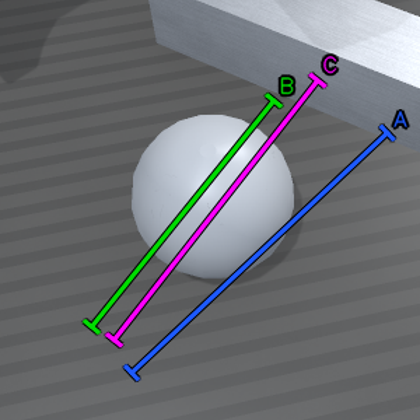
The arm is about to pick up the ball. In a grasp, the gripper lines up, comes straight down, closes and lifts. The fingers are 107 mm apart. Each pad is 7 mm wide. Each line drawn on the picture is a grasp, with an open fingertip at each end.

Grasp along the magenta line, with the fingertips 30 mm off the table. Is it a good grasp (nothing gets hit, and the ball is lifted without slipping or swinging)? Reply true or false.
true
